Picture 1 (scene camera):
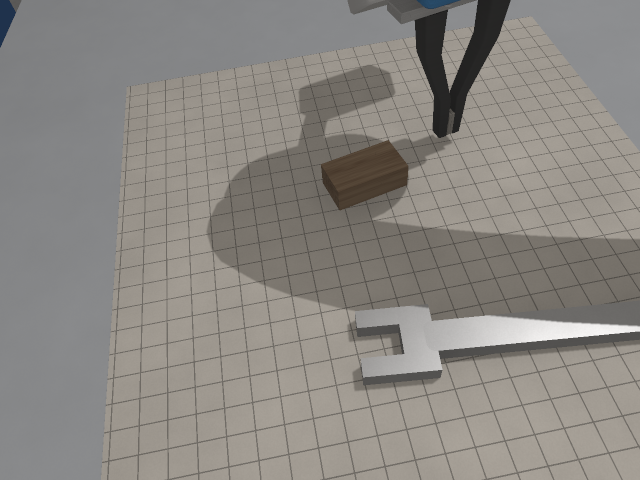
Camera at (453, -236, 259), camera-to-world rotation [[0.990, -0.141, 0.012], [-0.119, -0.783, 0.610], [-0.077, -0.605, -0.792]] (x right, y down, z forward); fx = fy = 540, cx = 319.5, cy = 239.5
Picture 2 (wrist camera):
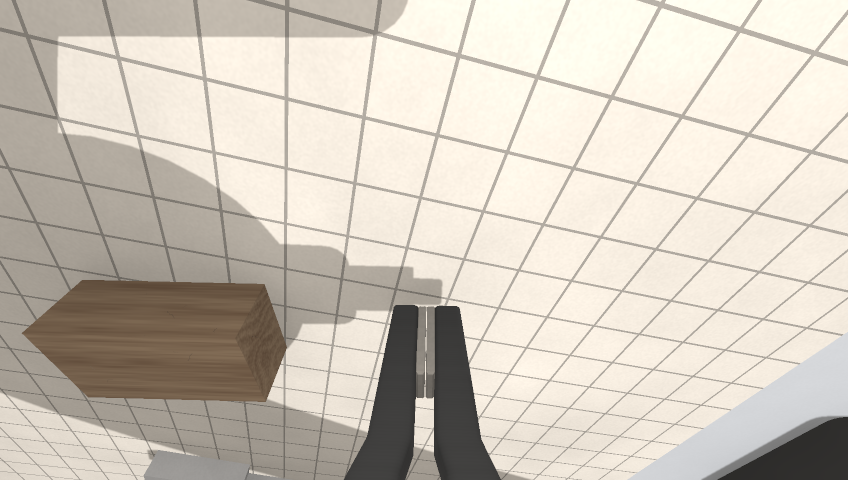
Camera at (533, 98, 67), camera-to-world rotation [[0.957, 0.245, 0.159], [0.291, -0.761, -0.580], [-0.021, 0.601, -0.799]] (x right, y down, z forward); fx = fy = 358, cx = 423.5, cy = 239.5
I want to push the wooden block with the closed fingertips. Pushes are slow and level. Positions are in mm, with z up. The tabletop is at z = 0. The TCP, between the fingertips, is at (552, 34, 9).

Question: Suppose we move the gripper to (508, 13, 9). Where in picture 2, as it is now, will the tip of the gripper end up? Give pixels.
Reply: (240, 335)

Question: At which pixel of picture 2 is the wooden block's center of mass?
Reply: (174, 341)

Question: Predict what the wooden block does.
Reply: It slides along with almost no turn.

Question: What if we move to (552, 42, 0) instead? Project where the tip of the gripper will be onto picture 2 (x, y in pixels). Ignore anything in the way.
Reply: (436, 270)
